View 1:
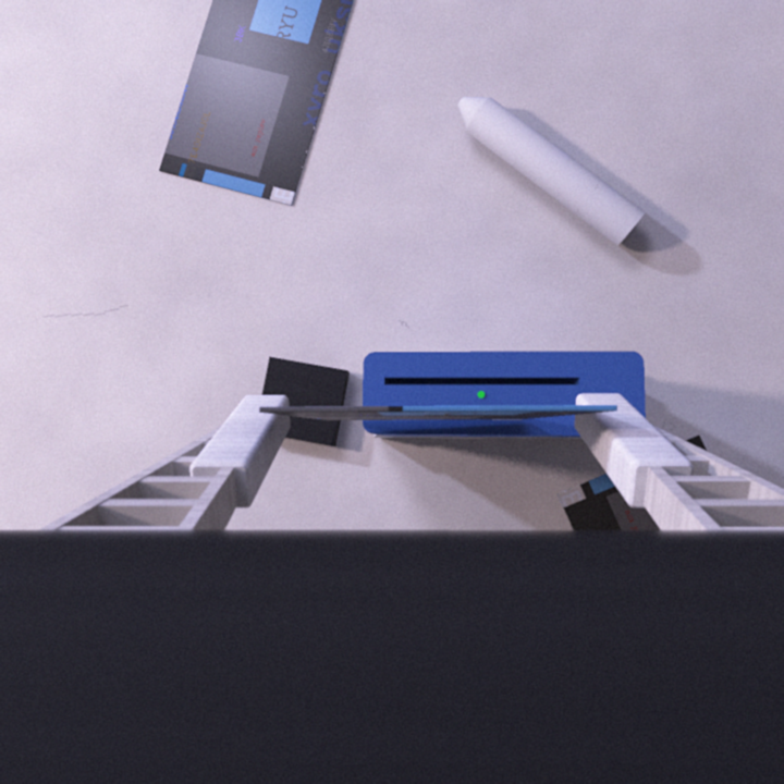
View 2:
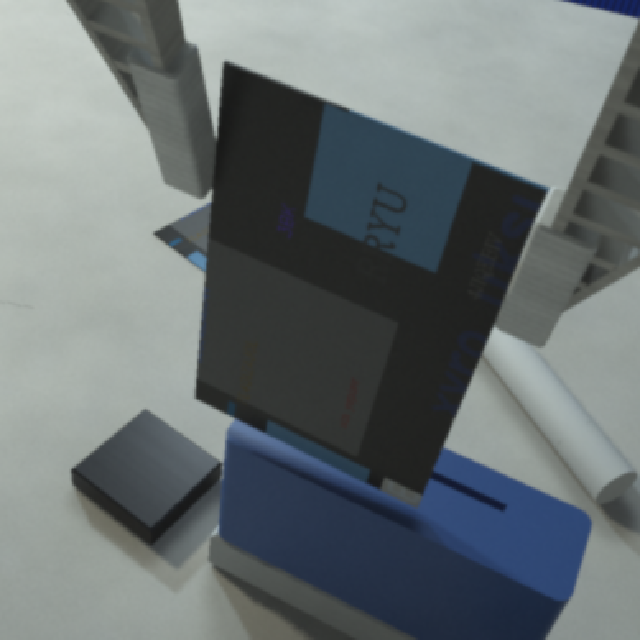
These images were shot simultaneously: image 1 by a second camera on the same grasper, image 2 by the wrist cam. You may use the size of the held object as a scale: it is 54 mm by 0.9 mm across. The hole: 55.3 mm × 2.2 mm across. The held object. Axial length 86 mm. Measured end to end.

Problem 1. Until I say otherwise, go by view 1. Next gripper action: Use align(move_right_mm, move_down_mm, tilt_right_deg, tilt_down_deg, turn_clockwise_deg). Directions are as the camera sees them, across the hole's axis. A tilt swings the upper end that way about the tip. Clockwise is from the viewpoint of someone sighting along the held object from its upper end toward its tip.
align(16.1, -10.7, -2, -1, 1)
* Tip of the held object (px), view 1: [424, 418]
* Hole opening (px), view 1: [481, 380]
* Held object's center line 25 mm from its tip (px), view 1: [426, 416]
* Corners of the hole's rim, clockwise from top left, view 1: [385, 377], [579, 377], [579, 384], [384, 384]
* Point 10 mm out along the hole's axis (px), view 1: [483, 377]
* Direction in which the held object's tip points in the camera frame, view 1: [0.03, 0.06, 1.00]
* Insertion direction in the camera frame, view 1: [0.07, 0.08, 0.99]
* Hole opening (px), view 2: [388, 454]
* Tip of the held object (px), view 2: [303, 451]
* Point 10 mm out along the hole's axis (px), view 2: [395, 426]
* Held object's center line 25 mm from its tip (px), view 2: [320, 378]
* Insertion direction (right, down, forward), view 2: [-0.13, 0.75, 0.65]
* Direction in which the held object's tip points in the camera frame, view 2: [-0.16, 0.72, 0.68]
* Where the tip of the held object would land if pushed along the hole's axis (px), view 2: [301, 458]
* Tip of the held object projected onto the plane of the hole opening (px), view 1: [424, 418]
